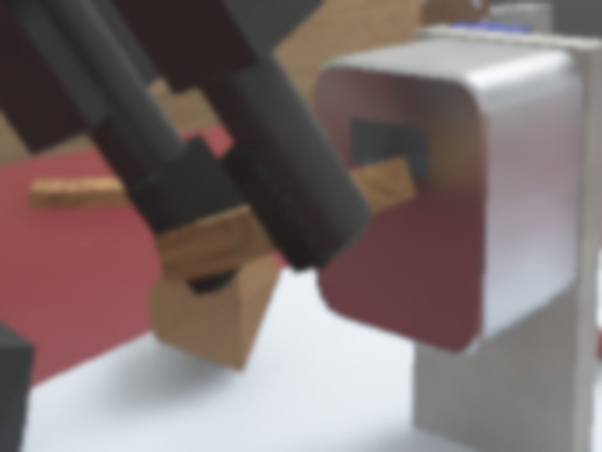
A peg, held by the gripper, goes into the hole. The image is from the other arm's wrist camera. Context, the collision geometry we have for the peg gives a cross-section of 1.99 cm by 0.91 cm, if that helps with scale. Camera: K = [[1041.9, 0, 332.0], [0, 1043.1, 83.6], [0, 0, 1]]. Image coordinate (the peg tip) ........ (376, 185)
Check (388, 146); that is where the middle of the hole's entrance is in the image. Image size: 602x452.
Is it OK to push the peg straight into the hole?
Not yet. Roll the peg 22 degrees clockwise, as seen from its tail end. Shift the peg 7.3 mm up in the image and 3.3 mm closer to the camera. Then slide it straight in.

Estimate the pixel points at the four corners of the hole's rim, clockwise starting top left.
(350, 117), (428, 130), (427, 178), (350, 162)

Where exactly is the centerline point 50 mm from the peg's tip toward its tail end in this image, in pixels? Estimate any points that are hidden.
(215, 244)

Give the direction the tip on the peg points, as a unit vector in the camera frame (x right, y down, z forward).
[0.63, -0.15, 0.76]

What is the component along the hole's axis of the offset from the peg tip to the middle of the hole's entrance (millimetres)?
4.4 mm

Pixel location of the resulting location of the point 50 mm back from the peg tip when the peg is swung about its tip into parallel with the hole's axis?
(215, 242)

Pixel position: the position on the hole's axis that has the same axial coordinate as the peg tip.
(376, 150)

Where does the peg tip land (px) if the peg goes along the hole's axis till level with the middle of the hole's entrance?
(387, 181)

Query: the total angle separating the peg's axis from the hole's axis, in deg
0 degrees
